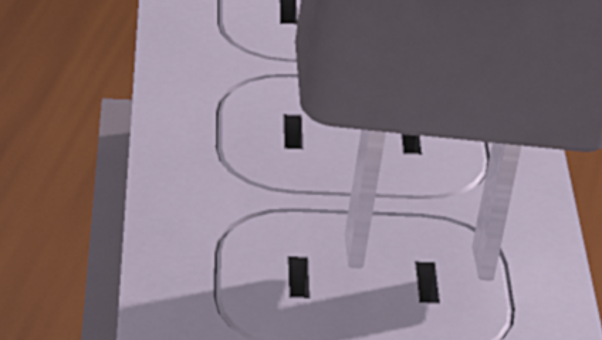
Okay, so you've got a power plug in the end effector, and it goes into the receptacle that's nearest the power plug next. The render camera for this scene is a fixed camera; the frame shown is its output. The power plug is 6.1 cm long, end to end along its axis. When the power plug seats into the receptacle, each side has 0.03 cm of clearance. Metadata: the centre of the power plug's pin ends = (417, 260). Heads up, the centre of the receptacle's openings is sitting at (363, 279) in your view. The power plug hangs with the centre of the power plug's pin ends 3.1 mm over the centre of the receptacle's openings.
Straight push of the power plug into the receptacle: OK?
Not yet. Tilt the power plug's back end 3° to the left and 7° toward the viewer, pivoting on its tip. Move the power plug 5.1 mm to the left. Then guide it straight in.
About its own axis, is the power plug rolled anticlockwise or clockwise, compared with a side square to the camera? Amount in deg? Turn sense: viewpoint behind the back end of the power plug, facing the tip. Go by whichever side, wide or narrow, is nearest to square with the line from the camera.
Anticlockwise, 10°
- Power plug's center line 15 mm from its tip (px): (443, 120)
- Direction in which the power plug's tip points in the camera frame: [-0.12, 0.83, 0.54]
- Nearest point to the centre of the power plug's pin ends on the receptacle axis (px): (365, 253)
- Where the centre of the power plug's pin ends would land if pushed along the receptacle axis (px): (414, 285)
